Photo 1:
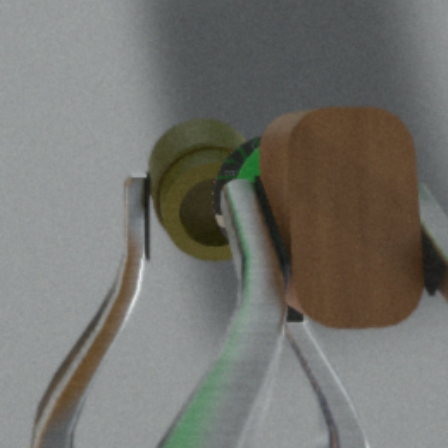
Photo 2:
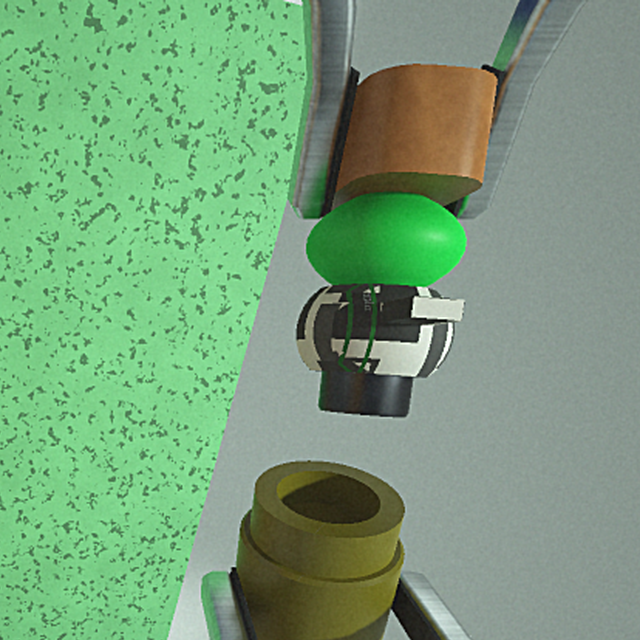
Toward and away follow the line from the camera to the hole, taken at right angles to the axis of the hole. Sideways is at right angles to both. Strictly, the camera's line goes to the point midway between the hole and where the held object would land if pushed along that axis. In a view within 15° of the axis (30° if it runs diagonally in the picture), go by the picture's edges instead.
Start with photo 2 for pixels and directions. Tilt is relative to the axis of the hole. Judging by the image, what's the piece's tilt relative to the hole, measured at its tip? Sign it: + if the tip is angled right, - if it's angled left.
4°

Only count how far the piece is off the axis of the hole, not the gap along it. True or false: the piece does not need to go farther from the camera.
True

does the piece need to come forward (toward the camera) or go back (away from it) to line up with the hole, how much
forward, 9.9 mm

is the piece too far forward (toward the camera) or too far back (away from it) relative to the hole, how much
too far back, 9.9 mm

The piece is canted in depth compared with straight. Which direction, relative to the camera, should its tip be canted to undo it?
Away from the camera

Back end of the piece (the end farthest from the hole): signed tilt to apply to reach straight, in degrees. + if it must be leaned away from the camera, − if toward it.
-21°

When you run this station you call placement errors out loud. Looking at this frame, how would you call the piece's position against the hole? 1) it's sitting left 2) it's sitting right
2

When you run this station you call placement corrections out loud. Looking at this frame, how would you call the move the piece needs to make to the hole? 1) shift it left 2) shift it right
1

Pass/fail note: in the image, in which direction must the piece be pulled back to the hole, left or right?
Left
